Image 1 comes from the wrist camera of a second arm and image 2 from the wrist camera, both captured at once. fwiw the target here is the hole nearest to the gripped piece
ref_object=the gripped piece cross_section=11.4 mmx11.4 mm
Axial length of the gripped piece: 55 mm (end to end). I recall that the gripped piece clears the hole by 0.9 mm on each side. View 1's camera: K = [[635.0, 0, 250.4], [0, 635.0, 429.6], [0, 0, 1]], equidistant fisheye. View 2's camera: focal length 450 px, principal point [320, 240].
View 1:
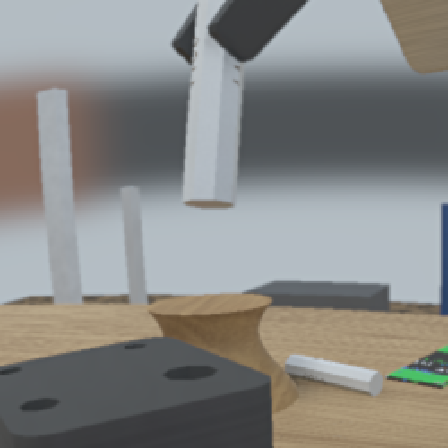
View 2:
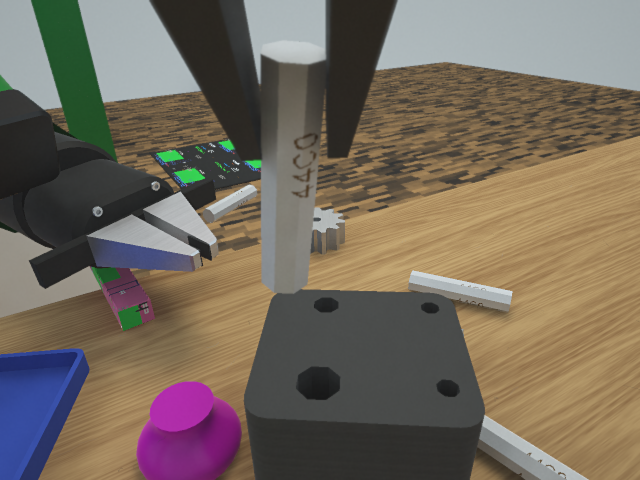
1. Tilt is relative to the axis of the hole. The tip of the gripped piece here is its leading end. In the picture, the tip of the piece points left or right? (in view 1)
left

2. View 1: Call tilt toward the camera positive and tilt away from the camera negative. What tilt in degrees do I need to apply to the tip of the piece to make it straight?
-11°

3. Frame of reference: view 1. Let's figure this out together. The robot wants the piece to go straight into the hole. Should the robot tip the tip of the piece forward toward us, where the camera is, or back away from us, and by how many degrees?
Back away from us, 11 degrees.

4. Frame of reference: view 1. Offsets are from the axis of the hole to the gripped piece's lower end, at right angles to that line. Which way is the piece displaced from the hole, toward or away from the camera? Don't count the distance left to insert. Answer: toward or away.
toward

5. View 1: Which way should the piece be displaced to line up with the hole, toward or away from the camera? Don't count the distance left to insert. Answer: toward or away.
away

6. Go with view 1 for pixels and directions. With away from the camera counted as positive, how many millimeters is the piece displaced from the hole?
-5 mm

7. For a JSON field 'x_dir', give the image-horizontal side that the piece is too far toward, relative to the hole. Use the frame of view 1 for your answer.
right

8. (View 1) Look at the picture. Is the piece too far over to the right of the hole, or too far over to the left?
right

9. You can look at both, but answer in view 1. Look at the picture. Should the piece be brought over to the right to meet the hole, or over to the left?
left
